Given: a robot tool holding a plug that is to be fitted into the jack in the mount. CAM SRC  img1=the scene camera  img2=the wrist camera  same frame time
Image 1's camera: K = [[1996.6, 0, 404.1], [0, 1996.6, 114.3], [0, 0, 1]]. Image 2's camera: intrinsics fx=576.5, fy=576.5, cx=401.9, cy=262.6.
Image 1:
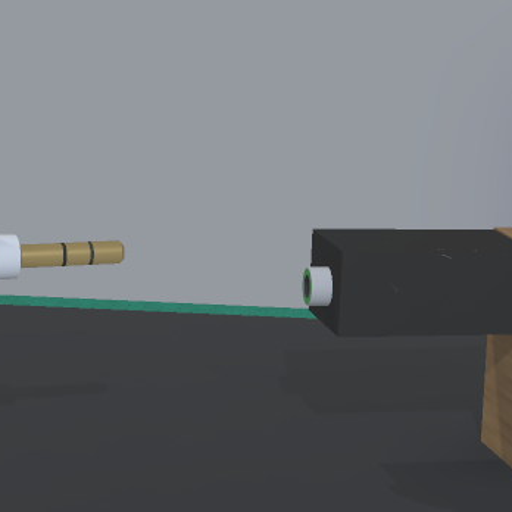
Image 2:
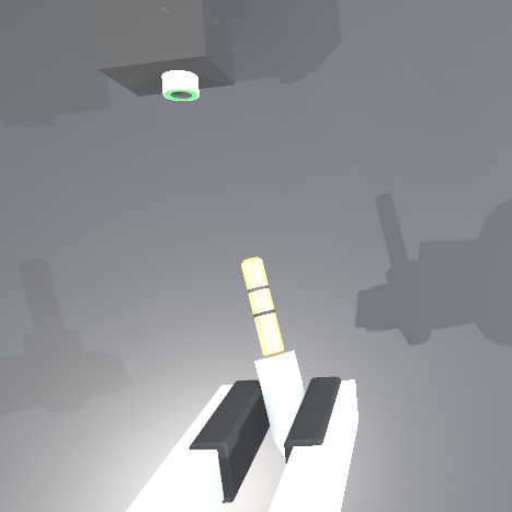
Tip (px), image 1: (122, 251)
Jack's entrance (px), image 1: (307, 286)
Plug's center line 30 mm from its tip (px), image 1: (14, 256)
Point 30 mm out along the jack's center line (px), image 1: (207, 287)
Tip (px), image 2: (250, 259)
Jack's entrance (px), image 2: (181, 95)
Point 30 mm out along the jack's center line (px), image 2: (187, 182)
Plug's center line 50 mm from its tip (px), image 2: (290, 421)
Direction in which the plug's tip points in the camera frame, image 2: [-0.25, -0.97, 0.06]
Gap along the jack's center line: 59.3 mm
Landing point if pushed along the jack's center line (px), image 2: (235, 68)
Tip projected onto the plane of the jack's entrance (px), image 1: (330, 251)
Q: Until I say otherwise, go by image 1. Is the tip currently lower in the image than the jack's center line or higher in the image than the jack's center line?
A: Higher
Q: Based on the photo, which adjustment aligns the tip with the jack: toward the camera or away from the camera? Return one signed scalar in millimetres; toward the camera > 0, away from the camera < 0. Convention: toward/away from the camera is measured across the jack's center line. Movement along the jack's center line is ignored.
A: -27.4
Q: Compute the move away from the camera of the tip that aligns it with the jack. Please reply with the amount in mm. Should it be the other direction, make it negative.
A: 27.4
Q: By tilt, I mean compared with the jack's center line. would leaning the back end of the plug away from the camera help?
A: yes
